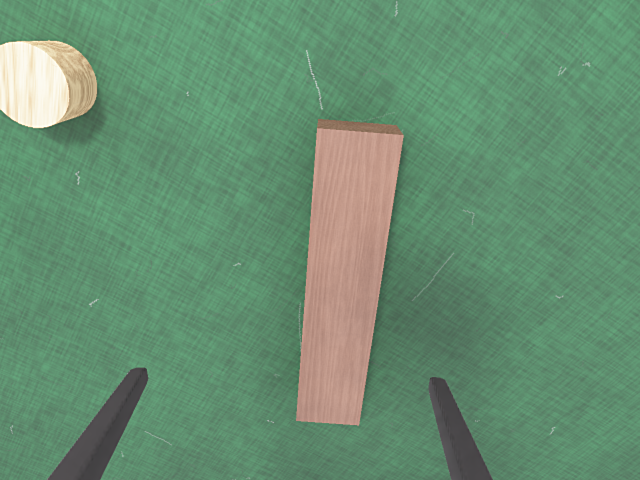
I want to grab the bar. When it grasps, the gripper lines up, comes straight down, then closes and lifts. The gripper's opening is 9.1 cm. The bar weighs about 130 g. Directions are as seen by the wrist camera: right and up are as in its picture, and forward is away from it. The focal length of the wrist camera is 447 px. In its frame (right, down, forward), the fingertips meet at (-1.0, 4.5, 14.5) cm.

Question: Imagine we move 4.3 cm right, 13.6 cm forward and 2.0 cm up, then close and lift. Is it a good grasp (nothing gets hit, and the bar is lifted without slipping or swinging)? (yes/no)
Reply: yes
